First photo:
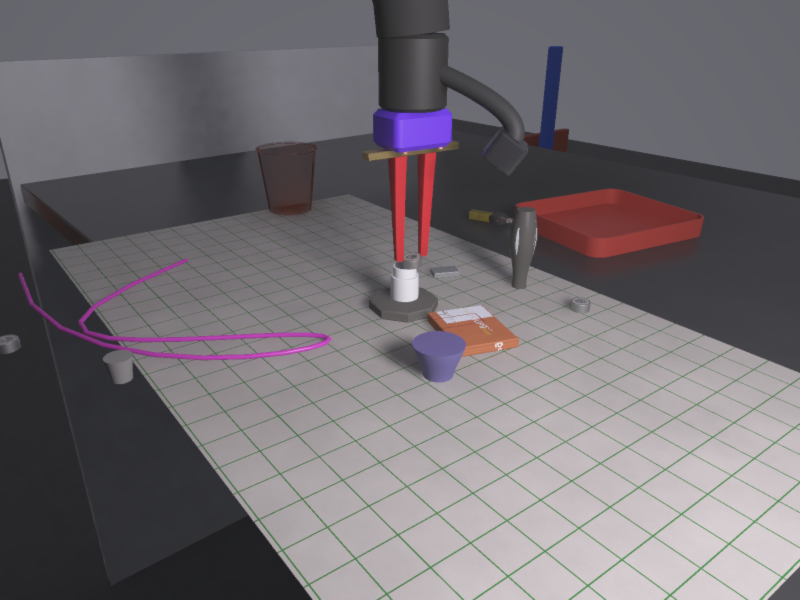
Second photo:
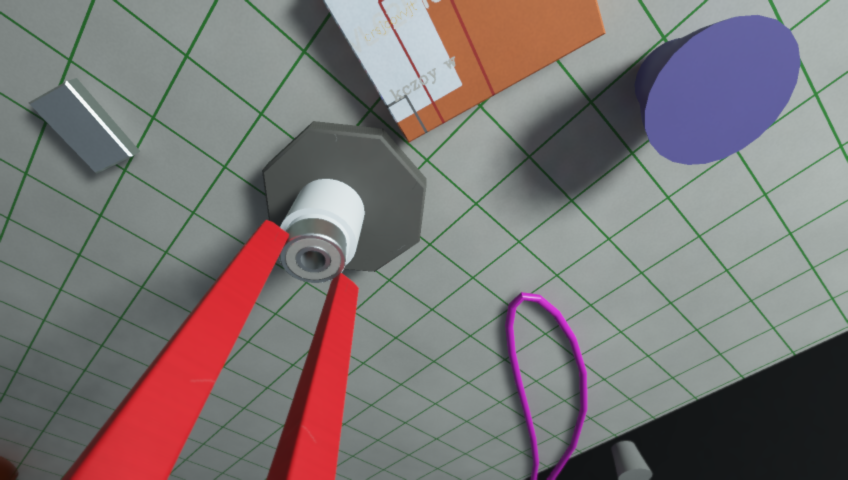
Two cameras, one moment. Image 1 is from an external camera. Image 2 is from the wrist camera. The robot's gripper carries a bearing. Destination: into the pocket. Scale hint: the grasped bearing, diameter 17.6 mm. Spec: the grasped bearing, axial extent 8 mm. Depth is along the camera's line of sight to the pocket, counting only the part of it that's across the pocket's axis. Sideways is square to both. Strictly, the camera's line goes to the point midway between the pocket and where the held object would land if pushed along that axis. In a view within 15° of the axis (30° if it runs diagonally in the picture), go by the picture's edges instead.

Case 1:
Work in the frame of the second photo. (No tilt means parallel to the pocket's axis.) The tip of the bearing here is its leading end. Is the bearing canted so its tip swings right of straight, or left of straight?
Left
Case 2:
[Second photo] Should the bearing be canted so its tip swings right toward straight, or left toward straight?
Right
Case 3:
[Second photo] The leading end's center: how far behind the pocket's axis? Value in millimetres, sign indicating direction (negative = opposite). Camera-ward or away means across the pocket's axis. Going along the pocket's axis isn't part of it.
-7.4
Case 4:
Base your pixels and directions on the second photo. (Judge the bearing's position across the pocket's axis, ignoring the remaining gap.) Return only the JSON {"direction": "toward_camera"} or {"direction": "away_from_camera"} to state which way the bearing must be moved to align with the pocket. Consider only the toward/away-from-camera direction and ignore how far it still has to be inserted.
{"direction": "away_from_camera"}
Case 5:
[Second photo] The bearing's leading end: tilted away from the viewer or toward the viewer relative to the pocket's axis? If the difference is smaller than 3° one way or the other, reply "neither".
neither
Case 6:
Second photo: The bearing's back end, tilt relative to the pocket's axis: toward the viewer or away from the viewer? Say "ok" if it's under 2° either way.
ok
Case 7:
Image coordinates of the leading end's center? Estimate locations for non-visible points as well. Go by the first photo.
(412, 264)
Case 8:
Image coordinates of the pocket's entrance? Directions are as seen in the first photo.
(404, 265)
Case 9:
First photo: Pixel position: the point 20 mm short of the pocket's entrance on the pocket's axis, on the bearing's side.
(405, 243)
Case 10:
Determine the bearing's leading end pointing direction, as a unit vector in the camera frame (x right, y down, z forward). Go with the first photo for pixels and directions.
[0.07, 0.86, 0.51]
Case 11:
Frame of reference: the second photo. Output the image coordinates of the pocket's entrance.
(311, 257)
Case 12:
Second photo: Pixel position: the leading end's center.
(315, 243)
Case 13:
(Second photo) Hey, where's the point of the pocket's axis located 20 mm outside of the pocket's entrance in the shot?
(294, 302)
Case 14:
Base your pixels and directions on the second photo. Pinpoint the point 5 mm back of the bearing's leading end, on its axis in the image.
(314, 253)
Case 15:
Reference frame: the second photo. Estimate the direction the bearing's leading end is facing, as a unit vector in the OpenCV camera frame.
[-0.12, -0.62, 0.78]
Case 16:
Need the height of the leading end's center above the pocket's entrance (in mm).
2.3 mm
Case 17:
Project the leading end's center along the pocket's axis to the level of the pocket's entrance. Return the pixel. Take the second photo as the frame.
(317, 238)
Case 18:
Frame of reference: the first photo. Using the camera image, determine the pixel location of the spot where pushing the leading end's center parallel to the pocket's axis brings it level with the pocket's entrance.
(412, 267)
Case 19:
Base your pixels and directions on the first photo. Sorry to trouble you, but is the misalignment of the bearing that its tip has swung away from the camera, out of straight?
Yes
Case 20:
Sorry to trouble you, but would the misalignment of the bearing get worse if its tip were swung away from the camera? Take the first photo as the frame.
Yes
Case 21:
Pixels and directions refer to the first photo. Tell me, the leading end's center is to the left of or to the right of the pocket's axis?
Right
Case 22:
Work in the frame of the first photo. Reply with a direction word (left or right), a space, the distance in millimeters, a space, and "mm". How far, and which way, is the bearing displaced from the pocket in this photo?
right 6.4 mm
